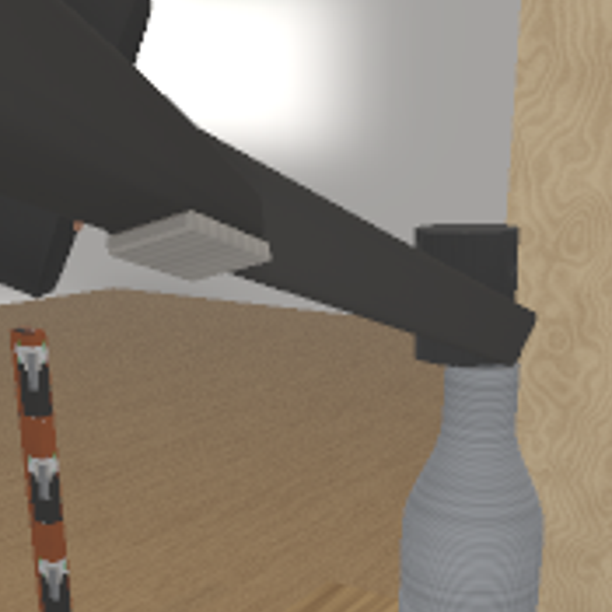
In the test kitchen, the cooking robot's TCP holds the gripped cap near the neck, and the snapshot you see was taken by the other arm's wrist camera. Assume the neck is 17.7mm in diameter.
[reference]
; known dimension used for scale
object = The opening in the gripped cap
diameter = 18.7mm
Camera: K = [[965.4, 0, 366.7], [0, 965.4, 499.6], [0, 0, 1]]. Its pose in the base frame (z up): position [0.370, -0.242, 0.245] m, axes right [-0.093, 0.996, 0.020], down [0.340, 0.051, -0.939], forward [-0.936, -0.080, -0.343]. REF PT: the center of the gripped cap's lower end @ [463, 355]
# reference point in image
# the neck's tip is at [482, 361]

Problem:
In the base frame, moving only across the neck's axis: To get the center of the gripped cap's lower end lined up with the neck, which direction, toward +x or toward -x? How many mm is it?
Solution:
Hard to tell from this view: probably between 8.0 mm -x and 9.0 mm +x. I'd look again from closer, or from another side.

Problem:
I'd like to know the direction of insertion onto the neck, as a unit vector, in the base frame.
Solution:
[0.00, 0.00, -1.00]

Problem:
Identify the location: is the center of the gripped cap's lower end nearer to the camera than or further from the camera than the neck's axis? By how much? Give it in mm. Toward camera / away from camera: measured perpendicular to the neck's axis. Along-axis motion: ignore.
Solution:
Can't tell exactly from this view: probably between 12.0 mm nearer and 5.0 mm further. I'd look again from closer, or from another side.

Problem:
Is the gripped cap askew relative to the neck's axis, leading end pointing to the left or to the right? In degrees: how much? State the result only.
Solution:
Right, 2 degrees

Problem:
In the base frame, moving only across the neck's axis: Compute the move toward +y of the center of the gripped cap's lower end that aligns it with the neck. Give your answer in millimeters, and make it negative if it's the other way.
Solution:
4.6

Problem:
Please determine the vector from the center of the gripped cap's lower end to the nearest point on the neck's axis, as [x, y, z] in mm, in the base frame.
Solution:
[-1.4, 4.6, 0.0]

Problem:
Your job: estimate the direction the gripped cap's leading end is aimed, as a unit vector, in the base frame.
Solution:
[-0.02, 0.03, -1.00]
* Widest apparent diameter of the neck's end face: 75 px
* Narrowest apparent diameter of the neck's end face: 15 px
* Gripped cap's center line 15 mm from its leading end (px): [464, 290]
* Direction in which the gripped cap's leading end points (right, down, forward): [0.02, 0.93, 0.36]
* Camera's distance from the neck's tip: 23.3 cm
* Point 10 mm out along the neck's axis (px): [485, 319]
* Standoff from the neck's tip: 1.7 mm
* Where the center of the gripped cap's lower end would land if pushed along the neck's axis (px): [463, 362]
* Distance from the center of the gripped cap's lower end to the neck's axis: 4.8 mm
